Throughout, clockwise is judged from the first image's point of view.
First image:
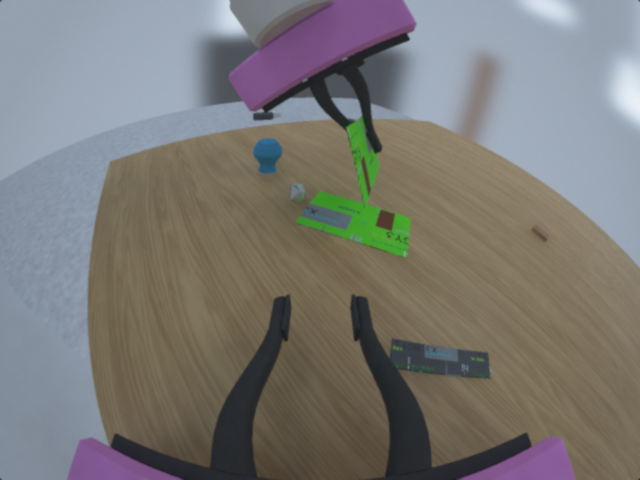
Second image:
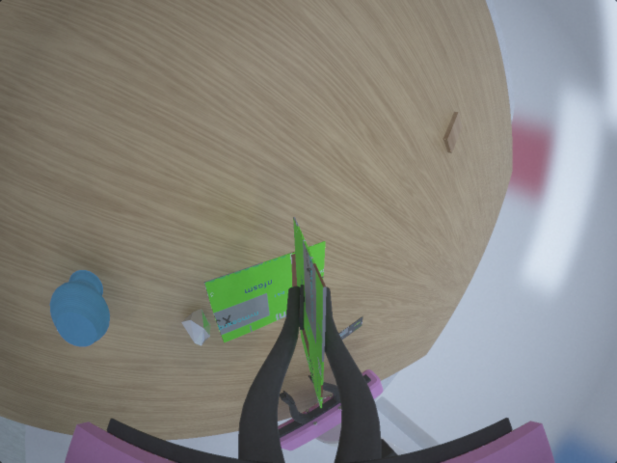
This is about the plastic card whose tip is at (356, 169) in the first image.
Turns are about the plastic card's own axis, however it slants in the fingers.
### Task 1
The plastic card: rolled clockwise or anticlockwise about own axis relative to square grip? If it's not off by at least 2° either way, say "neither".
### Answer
Clockwise
